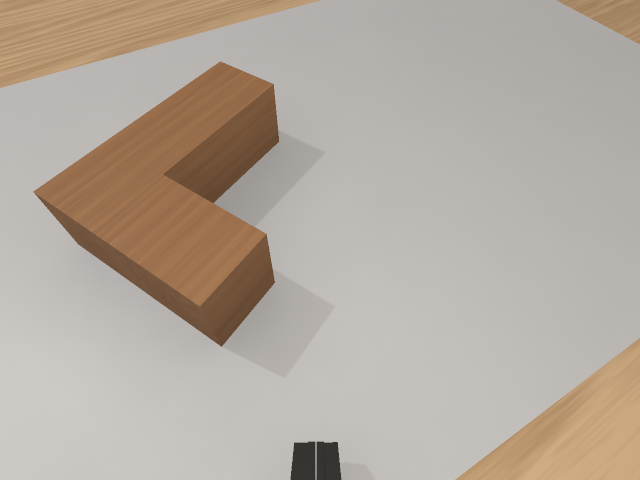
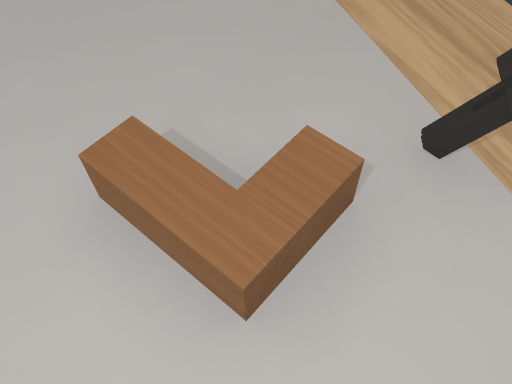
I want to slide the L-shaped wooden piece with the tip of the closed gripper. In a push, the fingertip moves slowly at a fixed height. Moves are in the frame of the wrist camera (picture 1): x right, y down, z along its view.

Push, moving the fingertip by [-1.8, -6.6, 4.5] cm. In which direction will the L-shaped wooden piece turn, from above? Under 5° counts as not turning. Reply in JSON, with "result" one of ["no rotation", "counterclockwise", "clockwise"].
{"result": "counterclockwise"}

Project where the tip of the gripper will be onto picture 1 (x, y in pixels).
[269, 225]

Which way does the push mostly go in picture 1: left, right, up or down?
up

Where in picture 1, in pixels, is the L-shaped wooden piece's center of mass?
[182, 190]
